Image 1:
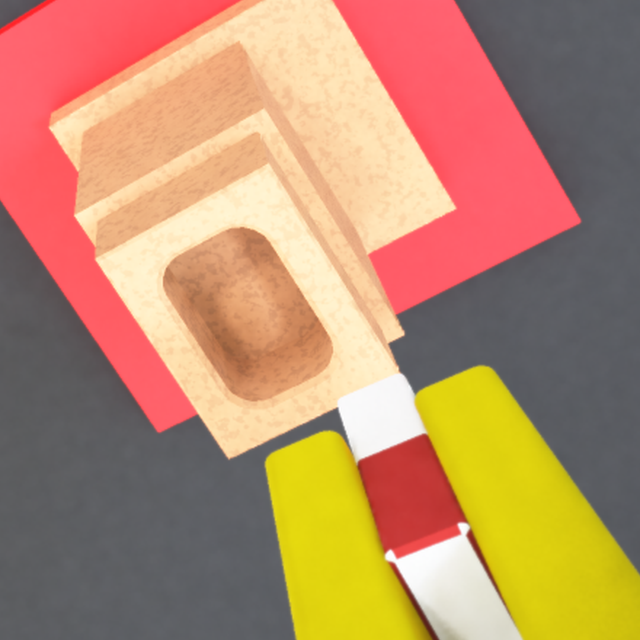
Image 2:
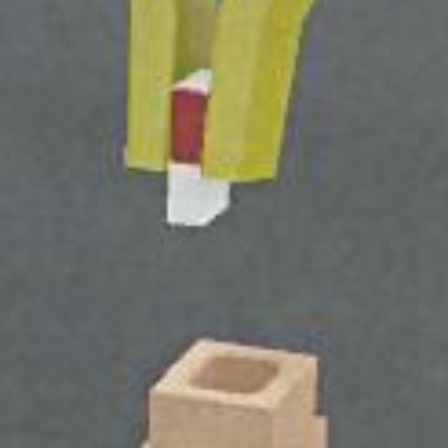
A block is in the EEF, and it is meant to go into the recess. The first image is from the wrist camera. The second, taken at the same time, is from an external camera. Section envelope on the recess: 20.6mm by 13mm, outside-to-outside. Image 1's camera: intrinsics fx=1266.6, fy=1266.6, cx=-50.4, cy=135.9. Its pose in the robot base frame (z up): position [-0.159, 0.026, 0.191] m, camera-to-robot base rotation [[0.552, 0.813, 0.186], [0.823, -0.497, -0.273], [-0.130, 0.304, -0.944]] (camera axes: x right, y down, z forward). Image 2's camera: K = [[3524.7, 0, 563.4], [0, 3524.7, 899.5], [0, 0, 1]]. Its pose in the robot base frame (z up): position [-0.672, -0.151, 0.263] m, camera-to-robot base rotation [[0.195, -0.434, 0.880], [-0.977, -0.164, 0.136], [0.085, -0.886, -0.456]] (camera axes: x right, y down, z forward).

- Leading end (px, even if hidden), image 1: (400, 443)
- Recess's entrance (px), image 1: (248, 318)
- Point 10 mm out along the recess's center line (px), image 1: (257, 360)
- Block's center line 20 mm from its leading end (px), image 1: (454, 581)
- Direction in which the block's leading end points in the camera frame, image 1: [0.13, -0.30, 0.94]
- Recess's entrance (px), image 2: (235, 372)
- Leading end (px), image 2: (197, 215)
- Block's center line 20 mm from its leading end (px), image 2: (202, 102)
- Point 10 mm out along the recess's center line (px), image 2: (237, 317)
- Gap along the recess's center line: 25.2 mm
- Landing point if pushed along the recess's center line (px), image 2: (192, 353)
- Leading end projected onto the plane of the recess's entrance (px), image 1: (354, 322)

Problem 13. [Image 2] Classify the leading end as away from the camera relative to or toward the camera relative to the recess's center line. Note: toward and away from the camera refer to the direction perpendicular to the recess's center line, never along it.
Away

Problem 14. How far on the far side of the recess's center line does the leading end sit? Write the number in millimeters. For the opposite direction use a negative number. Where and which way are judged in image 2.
8.6

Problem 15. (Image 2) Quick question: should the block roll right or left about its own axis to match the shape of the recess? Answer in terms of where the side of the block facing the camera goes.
Right

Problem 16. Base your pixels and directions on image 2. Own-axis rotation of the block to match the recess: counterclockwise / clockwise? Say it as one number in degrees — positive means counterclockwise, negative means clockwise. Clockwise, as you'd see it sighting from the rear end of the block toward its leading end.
3.0

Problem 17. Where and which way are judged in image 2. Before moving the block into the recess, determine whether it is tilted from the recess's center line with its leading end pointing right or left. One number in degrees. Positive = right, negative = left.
0.0

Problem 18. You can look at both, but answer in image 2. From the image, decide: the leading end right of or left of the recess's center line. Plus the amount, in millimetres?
Left, 7.6 mm

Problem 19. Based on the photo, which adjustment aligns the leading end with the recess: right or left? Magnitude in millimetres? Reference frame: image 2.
Right, 7.6 mm
